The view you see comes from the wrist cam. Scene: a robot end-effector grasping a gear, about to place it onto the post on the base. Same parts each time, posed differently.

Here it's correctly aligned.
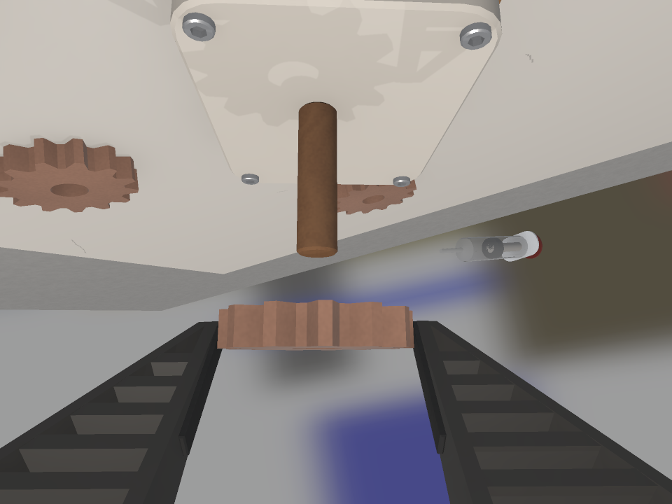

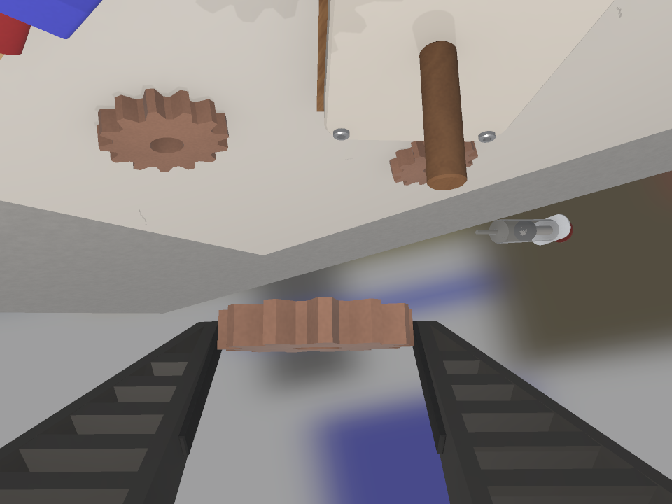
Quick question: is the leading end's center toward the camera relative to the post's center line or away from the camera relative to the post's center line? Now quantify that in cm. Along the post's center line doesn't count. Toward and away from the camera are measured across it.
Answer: toward, 0.33 cm
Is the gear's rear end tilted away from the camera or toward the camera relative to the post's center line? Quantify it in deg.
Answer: toward, 1°

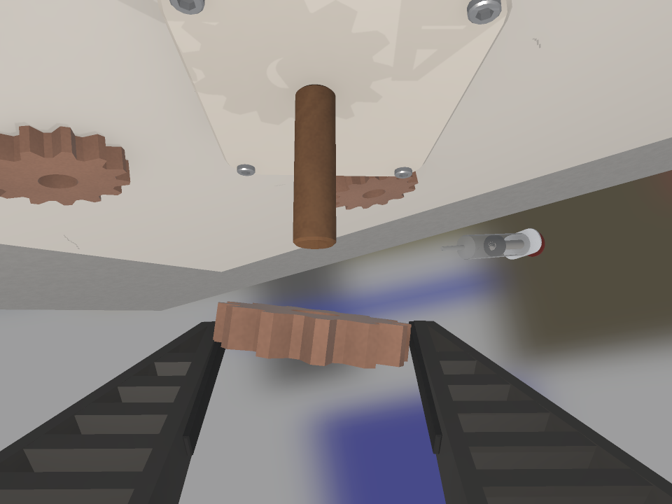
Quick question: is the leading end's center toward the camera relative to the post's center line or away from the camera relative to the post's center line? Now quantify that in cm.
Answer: away, 0.50 cm
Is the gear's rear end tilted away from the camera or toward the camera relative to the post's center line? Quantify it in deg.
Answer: away, 8°

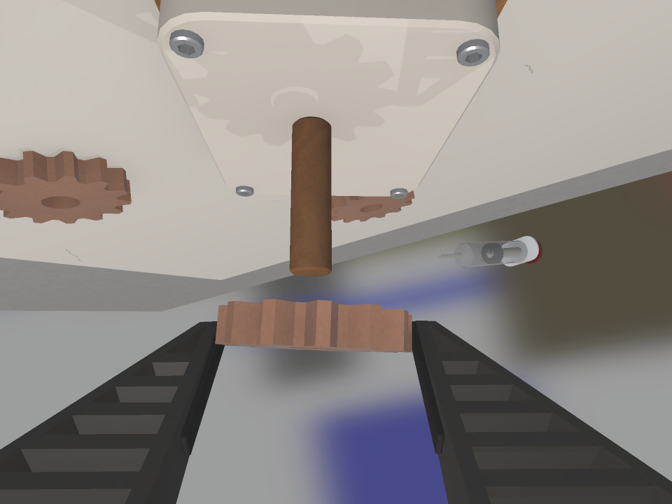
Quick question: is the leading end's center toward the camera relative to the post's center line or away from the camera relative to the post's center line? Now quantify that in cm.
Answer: away, 0.15 cm

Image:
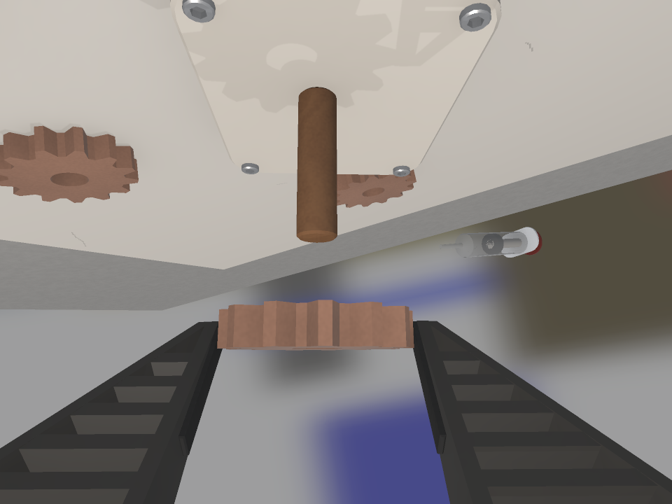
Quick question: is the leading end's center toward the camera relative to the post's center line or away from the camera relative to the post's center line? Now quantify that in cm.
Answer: away, 0.06 cm
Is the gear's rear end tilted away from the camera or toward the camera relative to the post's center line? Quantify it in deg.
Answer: 0°

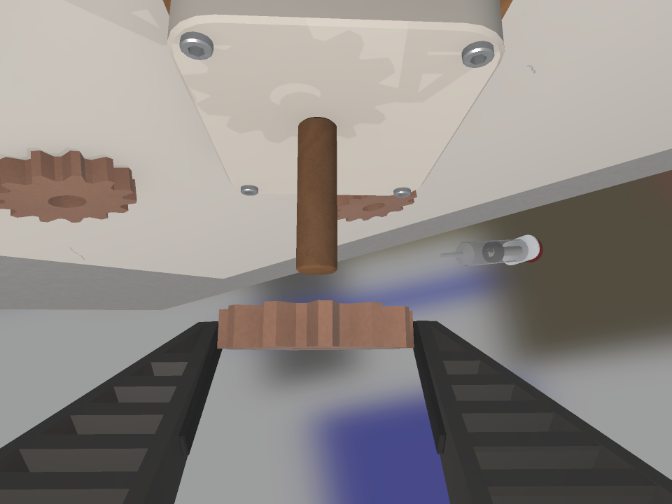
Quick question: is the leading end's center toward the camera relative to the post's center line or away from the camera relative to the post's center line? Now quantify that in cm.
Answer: away, 0.03 cm
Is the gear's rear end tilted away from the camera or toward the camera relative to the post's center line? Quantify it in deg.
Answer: 0°

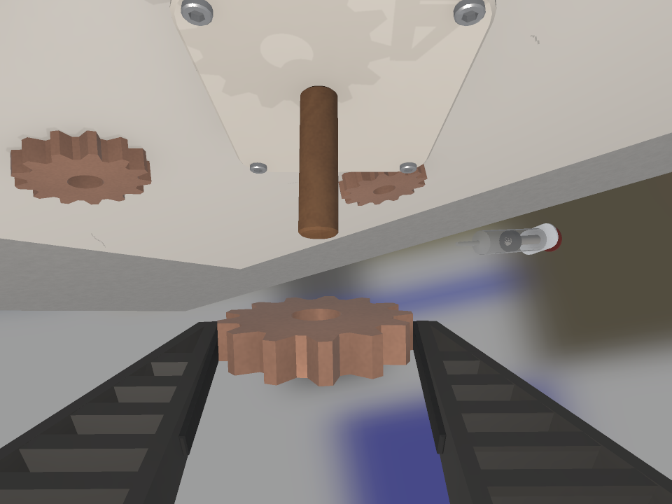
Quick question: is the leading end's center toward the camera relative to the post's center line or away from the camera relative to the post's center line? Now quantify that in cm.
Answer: toward, 0.16 cm
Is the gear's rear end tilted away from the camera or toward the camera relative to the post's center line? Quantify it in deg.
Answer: away, 18°

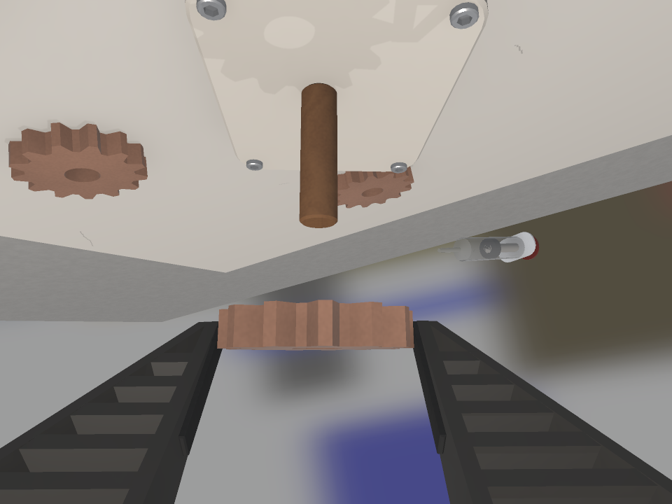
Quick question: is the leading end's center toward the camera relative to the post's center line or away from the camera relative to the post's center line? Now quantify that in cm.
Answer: toward, 0.40 cm
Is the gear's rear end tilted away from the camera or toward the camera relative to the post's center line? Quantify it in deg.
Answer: away, 1°
